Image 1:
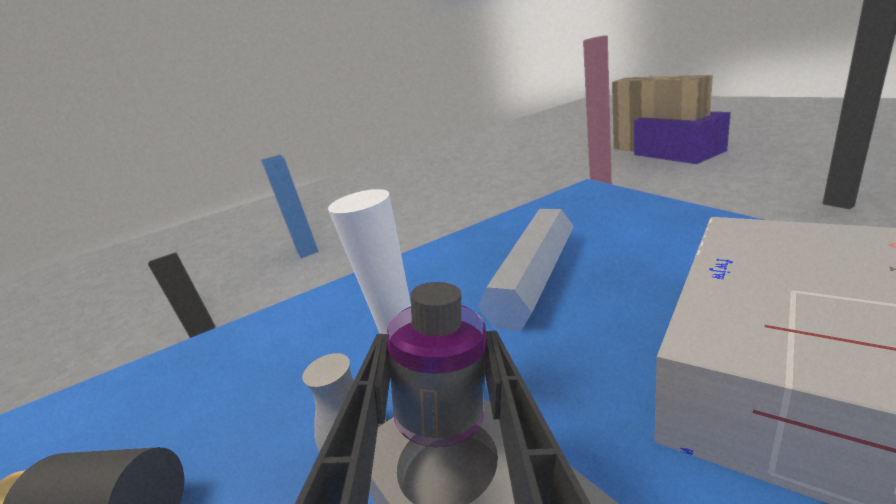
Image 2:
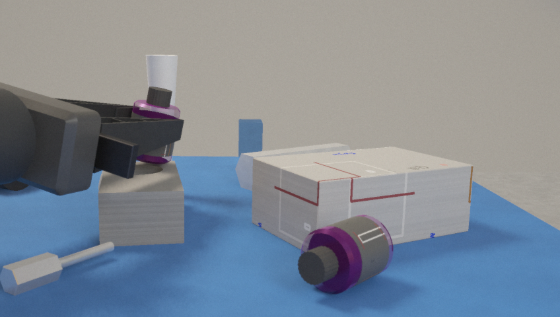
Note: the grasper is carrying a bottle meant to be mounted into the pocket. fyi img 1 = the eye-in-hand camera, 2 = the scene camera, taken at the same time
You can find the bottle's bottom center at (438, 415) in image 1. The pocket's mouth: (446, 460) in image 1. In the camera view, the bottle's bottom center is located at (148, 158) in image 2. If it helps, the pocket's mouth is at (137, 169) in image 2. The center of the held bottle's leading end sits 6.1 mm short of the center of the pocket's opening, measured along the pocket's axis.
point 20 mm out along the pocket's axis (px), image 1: (435, 422)
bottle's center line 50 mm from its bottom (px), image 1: (436, 305)
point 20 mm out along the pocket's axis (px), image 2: (137, 143)
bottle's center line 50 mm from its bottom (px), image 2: (159, 95)
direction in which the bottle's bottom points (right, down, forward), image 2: [-0.22, 0.96, 0.19]
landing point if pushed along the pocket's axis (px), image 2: (148, 165)
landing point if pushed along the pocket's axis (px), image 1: (441, 425)

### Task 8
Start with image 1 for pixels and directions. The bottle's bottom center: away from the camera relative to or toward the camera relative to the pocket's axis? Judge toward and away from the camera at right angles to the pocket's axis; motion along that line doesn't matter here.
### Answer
away

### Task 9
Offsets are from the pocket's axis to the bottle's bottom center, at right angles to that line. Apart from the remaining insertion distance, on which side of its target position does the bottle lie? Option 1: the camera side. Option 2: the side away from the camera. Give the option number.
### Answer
2

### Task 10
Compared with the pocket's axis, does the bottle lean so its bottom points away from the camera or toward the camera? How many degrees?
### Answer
toward, 1.4°

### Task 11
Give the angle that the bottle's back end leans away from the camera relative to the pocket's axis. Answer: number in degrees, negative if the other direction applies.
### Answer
1.4

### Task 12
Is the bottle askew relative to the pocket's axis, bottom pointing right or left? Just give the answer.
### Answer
left

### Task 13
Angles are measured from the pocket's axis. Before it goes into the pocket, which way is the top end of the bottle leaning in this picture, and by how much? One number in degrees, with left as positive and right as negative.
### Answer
-11.0°
